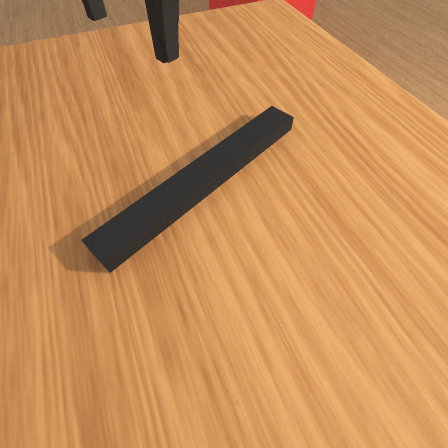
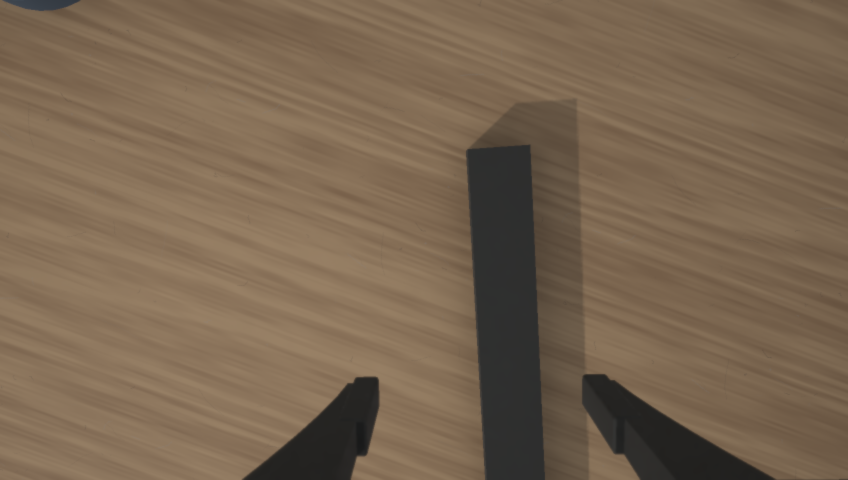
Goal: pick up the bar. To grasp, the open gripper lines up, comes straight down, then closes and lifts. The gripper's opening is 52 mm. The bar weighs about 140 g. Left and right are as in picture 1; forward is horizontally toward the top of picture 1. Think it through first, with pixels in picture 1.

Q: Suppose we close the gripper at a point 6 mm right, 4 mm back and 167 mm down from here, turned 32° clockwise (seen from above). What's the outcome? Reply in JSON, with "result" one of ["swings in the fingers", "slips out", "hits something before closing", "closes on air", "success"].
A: Open fingertips: (179, 211) and (186, 257)
Their height above the table: 3 mm
Way in: a finger hits the bar at (180, 200).
Answer: {"result": "hits something before closing"}
